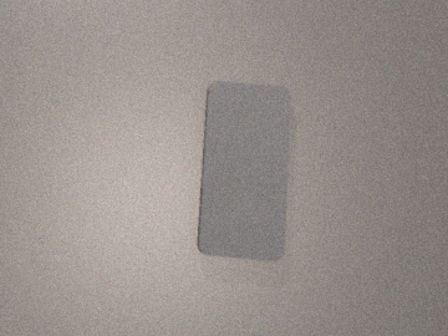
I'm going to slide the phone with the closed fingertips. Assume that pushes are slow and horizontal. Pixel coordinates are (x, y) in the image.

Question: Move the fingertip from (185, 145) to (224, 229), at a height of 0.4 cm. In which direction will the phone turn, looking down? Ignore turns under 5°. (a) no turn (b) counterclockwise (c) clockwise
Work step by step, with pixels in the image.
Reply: In the image, it goes mostly down.
The center of mass is at (244, 169).
The push's line passes left of the center of mass.
Pushing down, left of the center of mass, turns it counterclockwise.
Answer: b
